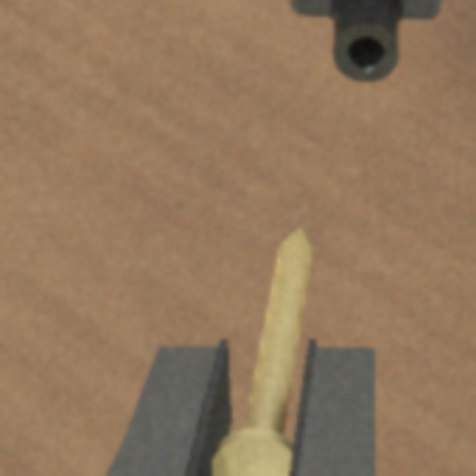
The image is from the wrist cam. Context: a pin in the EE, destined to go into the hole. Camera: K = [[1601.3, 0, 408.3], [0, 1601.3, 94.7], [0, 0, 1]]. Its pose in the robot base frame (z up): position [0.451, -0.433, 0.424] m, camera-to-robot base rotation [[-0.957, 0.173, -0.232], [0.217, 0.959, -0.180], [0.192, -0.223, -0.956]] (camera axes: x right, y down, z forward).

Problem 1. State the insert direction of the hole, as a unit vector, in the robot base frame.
[-0.27, -0.63, -0.73]
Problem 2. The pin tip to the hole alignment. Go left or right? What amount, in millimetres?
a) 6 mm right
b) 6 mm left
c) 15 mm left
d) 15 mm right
a
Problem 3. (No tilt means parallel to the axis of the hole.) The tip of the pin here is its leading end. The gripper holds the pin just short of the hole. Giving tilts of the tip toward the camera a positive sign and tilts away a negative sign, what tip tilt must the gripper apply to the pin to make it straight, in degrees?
+7°
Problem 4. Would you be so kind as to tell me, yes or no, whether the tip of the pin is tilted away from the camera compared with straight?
Yes
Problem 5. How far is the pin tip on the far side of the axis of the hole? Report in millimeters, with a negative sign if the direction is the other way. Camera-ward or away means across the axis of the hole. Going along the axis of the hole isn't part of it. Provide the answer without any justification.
+3
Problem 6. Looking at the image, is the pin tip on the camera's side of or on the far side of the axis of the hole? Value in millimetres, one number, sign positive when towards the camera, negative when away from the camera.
-3
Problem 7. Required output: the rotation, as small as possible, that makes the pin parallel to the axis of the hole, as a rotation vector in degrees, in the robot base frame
[-7, 0, 3]
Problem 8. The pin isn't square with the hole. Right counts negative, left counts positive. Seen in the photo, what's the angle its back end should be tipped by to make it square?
-3°
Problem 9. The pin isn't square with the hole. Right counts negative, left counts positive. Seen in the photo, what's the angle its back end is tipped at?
3°
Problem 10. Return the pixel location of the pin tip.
x=299, y=230
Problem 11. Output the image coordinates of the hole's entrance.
x=366, y=53
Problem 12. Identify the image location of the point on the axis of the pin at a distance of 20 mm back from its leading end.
x=277, y=352
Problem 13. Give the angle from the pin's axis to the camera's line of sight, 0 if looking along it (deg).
27
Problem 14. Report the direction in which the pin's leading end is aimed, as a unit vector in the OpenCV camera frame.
[0.02, -0.38, 0.93]
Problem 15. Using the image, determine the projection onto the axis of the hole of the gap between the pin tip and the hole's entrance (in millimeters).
27
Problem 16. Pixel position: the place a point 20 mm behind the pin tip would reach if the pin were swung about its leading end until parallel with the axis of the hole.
x=289, y=381
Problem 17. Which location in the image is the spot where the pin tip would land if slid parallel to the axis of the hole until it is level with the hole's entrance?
x=309, y=80
